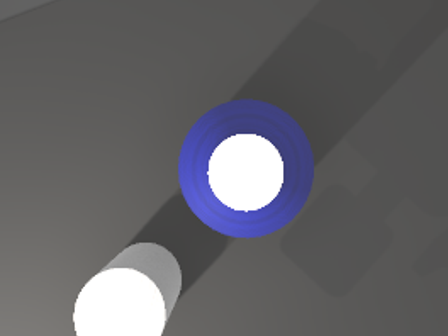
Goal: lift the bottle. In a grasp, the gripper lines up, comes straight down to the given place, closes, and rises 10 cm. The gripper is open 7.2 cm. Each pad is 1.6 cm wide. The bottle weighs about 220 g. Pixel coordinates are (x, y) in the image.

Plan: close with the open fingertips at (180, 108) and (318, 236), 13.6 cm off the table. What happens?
It's held firmly, and lifts cleanly.
